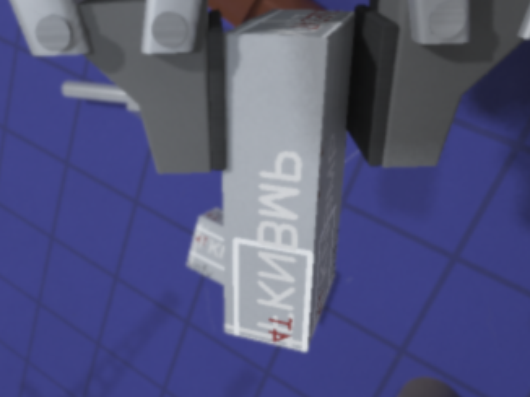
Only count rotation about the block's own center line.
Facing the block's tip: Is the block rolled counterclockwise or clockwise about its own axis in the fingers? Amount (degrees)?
counterclockwise, 22°
